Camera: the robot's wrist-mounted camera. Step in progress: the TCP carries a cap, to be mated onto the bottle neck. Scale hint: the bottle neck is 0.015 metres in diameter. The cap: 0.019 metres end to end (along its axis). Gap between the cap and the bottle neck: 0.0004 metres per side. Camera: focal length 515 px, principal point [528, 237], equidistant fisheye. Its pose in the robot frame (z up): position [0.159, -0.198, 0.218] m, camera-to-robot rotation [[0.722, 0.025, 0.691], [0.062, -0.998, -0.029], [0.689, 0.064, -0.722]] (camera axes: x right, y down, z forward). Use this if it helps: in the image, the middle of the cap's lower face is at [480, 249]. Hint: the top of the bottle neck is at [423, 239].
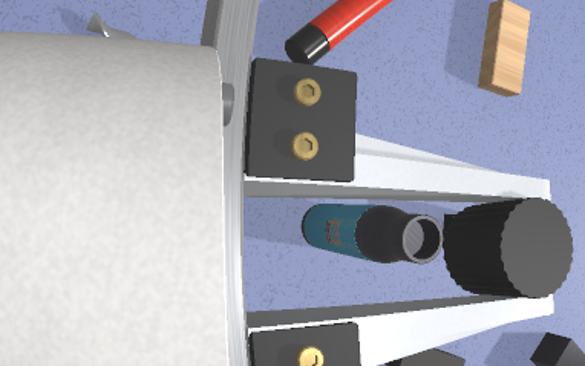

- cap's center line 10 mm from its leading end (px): [509, 248]
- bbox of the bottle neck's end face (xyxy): [401, 214, 443, 264]
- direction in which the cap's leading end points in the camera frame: [-0.69, 0.03, 0.73]
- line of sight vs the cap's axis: 38 deg
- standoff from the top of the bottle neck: 40.3 mm
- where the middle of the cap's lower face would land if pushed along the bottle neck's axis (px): [394, 237]
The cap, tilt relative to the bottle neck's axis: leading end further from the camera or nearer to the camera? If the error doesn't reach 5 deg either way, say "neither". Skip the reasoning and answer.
neither
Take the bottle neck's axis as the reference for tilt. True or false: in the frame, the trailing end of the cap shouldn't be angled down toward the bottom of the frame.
False
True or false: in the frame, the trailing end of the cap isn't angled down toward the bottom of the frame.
True
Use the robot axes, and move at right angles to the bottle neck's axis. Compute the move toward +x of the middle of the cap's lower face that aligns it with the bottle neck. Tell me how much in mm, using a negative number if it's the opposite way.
10.0
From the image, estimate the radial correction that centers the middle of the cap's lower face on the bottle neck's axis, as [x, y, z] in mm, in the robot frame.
[10.0, -0.2, 0.0]
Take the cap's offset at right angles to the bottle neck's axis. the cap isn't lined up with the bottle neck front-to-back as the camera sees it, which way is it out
forward, toward the camera
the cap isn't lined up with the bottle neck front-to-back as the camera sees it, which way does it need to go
back, away from the camera
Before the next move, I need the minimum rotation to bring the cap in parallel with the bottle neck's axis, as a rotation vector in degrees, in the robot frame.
[6, 0, 0]
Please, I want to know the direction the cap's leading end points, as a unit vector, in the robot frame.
[0.01, -0.10, -1.00]
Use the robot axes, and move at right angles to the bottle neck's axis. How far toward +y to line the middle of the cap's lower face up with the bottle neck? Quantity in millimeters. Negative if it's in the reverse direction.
-0.2
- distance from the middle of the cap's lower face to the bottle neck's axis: 10.0 mm
